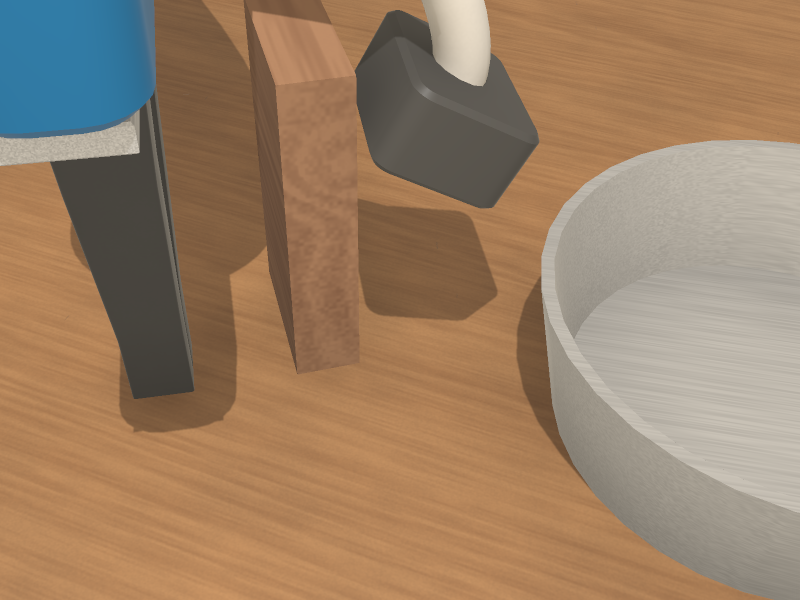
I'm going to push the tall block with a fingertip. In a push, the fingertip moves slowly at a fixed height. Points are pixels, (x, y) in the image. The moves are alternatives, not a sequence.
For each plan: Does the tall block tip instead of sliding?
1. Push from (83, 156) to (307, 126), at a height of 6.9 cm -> Yes
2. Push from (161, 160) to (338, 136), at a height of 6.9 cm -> Yes
